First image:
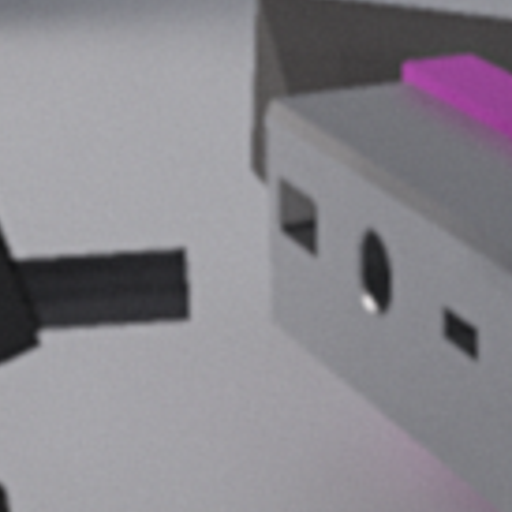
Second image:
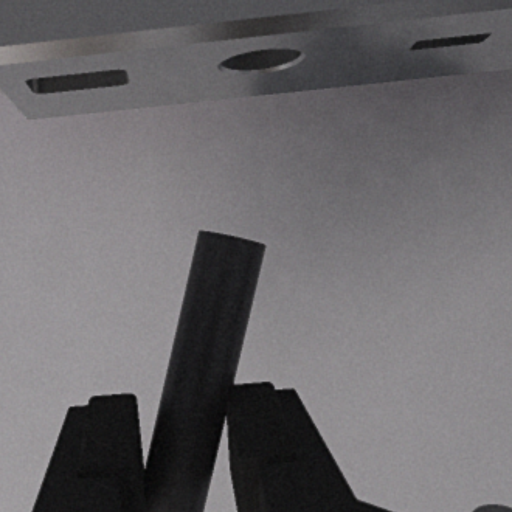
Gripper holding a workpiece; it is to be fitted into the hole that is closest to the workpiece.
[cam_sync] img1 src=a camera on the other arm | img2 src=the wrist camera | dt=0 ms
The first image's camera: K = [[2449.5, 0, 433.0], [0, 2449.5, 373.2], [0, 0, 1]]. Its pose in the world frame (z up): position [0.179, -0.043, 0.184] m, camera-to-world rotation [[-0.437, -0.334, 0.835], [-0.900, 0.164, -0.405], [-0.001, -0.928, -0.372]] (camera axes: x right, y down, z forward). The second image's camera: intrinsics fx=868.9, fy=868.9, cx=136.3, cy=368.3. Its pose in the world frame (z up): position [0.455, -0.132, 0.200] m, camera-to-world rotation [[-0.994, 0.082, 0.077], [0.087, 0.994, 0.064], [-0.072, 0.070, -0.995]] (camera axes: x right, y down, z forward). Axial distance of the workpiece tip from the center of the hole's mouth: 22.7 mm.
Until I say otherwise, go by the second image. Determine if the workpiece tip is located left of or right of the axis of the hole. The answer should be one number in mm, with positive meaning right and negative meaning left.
-5.6
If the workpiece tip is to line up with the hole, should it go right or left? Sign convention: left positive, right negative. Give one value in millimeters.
-5.6
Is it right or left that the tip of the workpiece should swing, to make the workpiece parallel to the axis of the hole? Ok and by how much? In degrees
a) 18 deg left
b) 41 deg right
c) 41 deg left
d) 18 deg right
a
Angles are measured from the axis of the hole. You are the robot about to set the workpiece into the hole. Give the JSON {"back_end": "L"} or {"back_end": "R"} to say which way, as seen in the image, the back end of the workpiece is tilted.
{"back_end": "L"}
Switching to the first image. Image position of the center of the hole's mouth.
(373, 271)
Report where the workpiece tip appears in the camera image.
(188, 284)
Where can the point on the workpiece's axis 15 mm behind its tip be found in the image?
(66, 292)
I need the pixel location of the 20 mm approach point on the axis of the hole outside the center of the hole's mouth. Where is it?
(225, 295)
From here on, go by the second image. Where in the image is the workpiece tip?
(232, 238)
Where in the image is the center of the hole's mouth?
(261, 62)
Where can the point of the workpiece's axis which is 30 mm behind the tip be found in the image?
(182, 452)
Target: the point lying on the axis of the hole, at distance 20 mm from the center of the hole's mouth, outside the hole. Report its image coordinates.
(272, 214)
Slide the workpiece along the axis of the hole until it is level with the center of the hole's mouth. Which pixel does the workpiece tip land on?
(218, 66)
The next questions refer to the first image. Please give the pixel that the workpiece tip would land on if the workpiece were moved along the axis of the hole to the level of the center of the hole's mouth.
(355, 257)
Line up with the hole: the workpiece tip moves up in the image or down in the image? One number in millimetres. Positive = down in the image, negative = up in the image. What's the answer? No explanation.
+2.1
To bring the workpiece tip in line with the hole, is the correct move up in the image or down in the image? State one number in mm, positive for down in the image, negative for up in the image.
+2.1
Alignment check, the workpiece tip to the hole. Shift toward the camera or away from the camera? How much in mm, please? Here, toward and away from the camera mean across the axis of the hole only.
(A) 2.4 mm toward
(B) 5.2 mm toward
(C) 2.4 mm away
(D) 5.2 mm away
B
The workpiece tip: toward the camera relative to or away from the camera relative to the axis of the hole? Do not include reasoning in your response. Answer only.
away
